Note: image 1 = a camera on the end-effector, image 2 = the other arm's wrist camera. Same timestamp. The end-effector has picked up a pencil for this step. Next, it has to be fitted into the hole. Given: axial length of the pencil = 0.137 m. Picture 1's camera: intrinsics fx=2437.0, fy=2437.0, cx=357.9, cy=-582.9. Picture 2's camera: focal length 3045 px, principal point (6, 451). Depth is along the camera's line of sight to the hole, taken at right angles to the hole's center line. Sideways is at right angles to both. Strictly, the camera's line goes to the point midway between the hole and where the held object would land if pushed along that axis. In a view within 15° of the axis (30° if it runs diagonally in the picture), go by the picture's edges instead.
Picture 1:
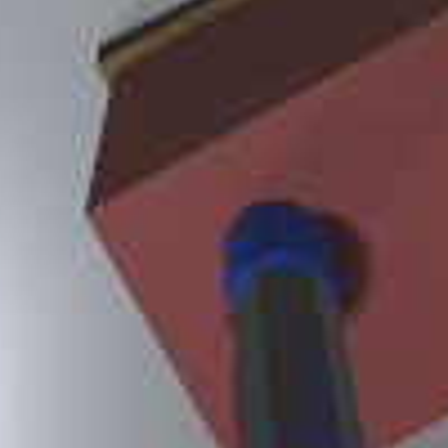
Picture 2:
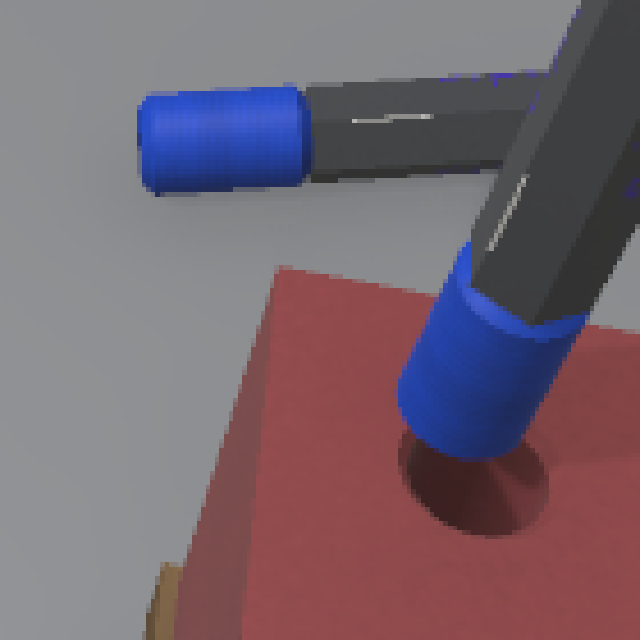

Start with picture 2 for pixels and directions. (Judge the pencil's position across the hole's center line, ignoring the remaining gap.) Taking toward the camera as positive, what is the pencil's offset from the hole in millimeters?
-3 mm
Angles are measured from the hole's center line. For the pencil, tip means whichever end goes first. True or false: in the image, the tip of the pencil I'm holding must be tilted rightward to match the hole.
True
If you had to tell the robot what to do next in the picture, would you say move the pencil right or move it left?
I'd say move it right.
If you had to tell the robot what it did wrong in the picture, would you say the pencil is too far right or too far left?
I'd say it's too far left.
